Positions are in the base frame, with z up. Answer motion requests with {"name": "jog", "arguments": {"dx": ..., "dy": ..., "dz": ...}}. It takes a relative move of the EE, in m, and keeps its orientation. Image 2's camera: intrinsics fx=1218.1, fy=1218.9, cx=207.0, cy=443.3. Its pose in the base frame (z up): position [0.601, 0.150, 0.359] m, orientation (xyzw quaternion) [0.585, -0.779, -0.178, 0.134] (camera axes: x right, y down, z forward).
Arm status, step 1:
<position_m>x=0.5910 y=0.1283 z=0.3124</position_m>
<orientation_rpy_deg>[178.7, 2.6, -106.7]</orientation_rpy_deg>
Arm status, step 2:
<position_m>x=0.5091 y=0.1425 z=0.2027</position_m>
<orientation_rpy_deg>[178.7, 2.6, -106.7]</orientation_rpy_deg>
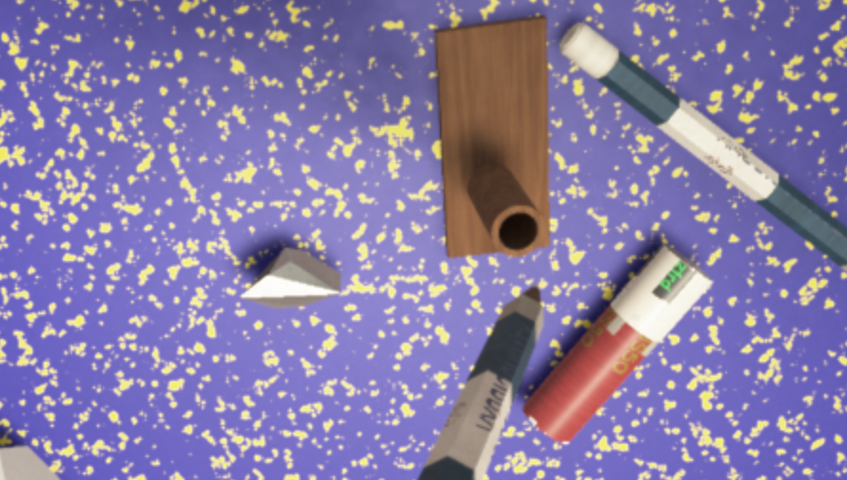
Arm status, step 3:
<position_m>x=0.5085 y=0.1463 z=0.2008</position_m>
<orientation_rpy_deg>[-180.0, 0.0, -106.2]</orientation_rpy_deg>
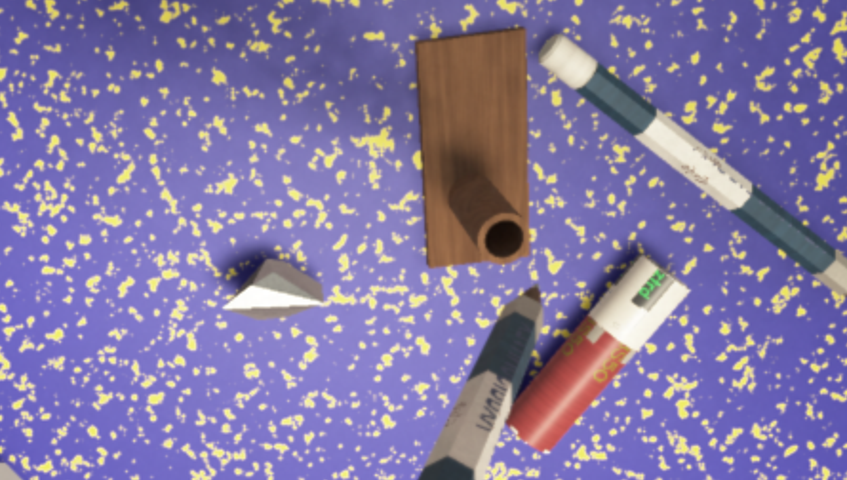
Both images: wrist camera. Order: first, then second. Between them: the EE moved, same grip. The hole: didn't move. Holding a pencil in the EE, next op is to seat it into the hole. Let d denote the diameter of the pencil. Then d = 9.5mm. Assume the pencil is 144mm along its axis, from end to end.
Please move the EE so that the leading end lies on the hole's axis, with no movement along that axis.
{"name": "jog", "arguments": {"dx": -0.0002, "dy": -0.0006, "dz": 0.0000}}

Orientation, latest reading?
[-180.0, 0.0, -106.2]
